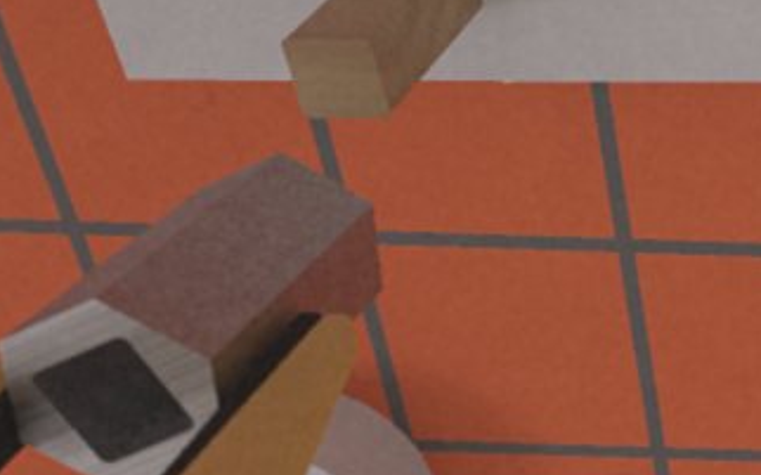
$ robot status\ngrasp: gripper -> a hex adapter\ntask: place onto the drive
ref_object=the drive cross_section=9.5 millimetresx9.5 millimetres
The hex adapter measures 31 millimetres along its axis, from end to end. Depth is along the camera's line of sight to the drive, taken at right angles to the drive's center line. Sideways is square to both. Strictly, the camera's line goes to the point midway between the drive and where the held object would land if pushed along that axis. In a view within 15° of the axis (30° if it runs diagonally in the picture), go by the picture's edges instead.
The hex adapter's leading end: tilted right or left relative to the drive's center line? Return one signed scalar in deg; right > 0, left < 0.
+5
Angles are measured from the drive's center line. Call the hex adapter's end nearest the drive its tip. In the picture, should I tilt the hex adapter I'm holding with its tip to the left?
Yes
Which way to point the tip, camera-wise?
Toward the camera.
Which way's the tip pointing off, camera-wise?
Away from the camera.
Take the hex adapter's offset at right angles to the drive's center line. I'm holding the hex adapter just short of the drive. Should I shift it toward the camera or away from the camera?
I should shift it toward the camera.
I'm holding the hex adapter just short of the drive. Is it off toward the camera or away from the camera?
It's off away from the camera.
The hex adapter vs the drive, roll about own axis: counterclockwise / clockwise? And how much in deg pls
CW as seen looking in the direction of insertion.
24 degrees counterclockwise
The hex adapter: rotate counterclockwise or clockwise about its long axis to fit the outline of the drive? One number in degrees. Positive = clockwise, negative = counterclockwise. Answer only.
+24
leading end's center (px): (294,238)
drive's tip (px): (336,79)
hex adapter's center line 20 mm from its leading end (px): (184,337)
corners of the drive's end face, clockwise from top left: (279,39), (369,39), (391,118), (304,117)
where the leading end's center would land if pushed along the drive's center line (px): (358,162)
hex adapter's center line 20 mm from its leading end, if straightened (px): (190,360)
